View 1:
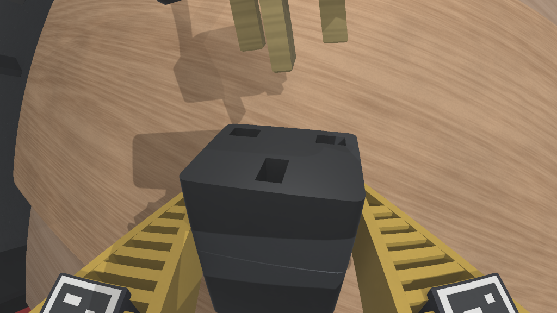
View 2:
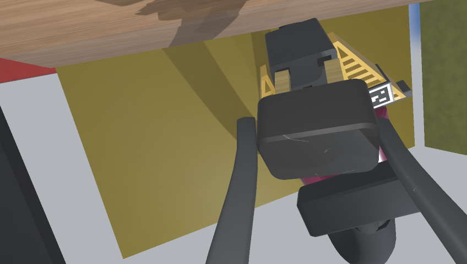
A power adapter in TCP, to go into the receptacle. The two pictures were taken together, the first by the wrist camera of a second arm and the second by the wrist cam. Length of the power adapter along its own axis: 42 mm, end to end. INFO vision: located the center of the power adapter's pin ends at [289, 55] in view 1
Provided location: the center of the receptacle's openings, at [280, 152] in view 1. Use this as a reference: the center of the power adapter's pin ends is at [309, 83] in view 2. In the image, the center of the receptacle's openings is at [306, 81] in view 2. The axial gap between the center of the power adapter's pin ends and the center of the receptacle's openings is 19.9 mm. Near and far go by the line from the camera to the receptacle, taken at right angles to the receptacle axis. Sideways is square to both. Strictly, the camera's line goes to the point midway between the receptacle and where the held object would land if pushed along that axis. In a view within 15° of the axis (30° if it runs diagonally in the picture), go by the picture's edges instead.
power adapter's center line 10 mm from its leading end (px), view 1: [283, 14]
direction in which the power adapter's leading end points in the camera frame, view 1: [0.15, 0.77, 0.62]
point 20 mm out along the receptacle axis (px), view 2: [313, 101]
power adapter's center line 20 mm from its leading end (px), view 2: [313, 114]
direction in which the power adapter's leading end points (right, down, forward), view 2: [0.07, -0.80, 0.59]
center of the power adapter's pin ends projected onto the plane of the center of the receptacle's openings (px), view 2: [302, 64]
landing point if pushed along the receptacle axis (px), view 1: [287, 133]
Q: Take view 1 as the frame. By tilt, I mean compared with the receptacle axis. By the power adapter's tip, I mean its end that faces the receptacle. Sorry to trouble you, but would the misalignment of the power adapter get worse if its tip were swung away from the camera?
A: Yes
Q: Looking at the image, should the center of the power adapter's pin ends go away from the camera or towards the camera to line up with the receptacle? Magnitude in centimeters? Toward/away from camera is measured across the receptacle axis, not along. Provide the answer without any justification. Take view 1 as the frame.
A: 1.11 cm towards
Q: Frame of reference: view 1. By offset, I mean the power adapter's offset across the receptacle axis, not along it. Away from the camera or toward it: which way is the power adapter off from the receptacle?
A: away
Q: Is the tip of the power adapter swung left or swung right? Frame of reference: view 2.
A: It's swung right.
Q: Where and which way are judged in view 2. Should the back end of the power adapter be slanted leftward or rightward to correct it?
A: It should be slanted rightward.
